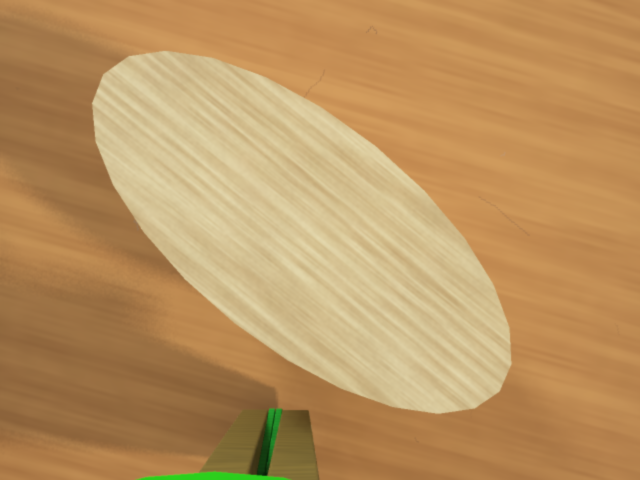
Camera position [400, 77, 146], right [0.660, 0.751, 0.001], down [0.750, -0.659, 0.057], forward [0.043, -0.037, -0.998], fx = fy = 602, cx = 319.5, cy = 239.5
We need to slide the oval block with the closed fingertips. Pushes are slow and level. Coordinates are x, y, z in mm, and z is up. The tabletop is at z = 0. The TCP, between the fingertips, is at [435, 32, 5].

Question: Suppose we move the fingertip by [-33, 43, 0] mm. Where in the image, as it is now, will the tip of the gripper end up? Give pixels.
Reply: [319, 217]

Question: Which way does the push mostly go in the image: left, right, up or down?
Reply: up

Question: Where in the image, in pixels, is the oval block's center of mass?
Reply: [306, 230]

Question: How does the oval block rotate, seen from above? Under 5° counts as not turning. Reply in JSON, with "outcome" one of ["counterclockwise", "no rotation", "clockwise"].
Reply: {"outcome": "counterclockwise"}
